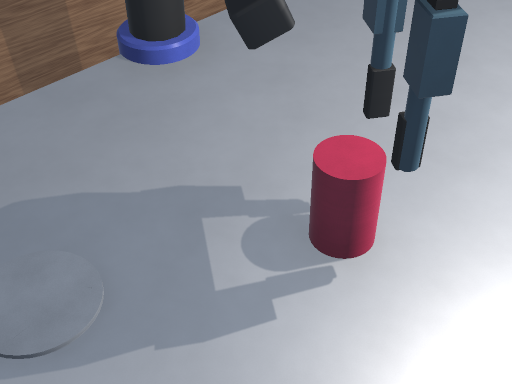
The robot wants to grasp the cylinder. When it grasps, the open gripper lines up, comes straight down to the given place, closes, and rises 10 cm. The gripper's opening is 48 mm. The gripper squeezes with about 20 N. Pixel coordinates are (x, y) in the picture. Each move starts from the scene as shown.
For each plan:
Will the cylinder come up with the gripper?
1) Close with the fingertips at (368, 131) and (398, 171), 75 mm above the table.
No.
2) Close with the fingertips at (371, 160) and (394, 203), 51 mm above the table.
No.
